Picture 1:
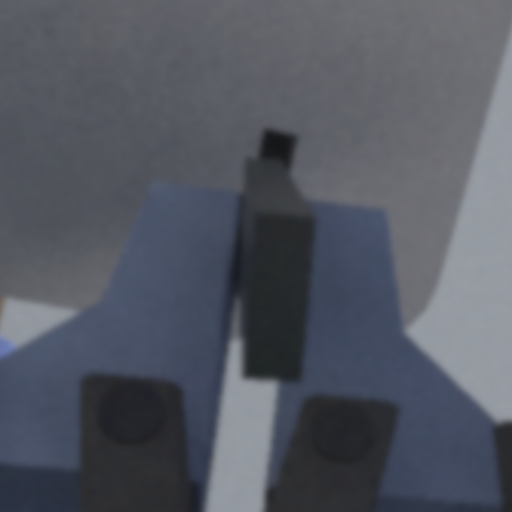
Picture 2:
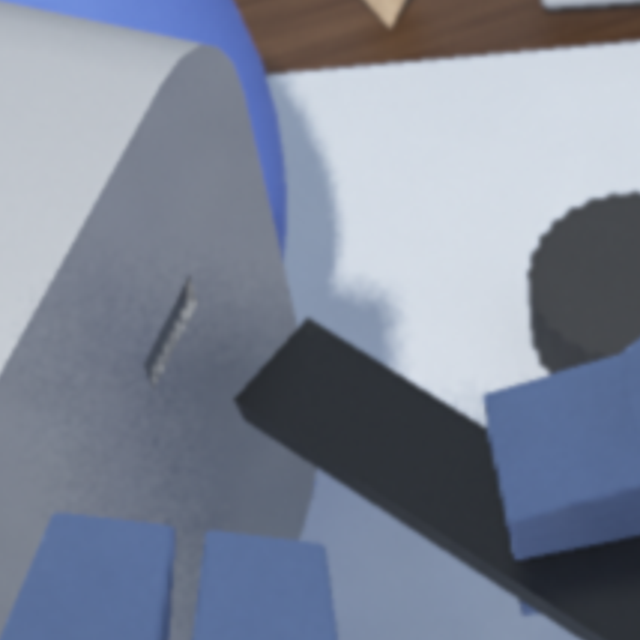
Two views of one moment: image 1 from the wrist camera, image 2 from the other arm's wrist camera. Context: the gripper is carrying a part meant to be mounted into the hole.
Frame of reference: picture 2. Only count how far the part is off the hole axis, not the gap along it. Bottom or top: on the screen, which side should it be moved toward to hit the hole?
top

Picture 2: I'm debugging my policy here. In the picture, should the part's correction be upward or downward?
Upward

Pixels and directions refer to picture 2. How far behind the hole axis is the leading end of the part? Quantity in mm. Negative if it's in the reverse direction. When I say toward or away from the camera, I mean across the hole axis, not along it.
0

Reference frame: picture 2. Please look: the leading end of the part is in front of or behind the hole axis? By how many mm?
0 mm

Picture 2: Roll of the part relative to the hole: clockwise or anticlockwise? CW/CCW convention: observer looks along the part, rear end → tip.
anticlockwise

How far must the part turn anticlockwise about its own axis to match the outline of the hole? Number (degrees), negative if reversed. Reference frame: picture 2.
-6

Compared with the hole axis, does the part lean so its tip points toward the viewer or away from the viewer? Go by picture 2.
away

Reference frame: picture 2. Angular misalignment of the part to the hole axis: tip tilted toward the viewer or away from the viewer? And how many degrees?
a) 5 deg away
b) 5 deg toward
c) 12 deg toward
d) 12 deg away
d
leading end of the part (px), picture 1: (258, 208)
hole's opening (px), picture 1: (271, 174)
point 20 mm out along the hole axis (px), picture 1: (260, 258)
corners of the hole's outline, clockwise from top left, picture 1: (263, 127), (298, 135), (279, 220), (245, 213)
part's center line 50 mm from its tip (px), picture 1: (274, 277)
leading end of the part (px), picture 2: (275, 368)
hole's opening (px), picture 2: (171, 332)
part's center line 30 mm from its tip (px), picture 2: (544, 539)
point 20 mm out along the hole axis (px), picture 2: (382, 383)
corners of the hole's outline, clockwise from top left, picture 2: (189, 275), (197, 302), (152, 390), (143, 364)
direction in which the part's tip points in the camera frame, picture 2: [-0.79, -0.53, 0.31]
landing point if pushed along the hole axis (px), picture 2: (171, 343)
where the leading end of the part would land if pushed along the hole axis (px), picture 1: (264, 169)
